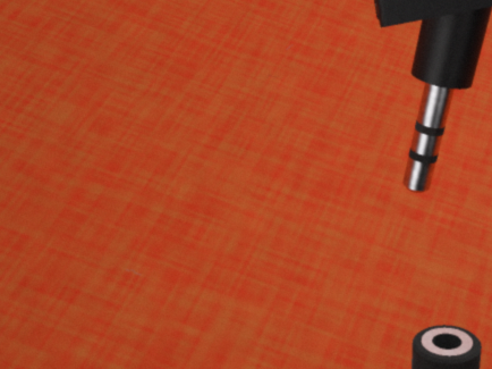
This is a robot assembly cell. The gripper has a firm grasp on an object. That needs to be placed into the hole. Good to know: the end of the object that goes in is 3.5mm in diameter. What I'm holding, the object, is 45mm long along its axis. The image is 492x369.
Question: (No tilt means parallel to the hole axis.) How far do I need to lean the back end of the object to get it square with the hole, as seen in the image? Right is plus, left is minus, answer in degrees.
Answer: -11°
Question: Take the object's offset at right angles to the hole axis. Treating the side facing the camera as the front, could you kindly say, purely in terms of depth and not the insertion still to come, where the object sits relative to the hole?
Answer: In front of it
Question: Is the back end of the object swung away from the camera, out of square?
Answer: No
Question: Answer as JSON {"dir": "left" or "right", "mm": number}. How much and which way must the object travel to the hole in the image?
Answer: {"dir": "right", "mm": 5.1}
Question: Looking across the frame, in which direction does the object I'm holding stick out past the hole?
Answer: To the left.
